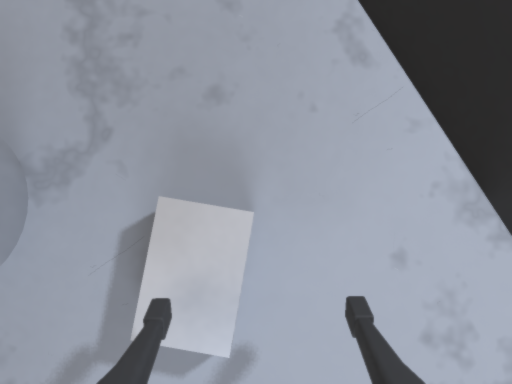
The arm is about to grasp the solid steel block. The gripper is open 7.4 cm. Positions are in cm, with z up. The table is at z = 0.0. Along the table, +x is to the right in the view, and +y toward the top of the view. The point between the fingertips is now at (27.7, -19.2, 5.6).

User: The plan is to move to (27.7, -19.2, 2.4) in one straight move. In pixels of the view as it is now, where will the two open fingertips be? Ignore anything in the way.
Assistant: (185, 296) and (331, 295)

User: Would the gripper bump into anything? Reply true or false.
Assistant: true

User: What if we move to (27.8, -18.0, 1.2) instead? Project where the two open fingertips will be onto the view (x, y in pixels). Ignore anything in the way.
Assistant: (191, 271) and (328, 269)

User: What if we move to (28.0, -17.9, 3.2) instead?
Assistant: (189, 274) and (340, 272)

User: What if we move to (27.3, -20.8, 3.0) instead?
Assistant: (175, 332) and (326, 330)
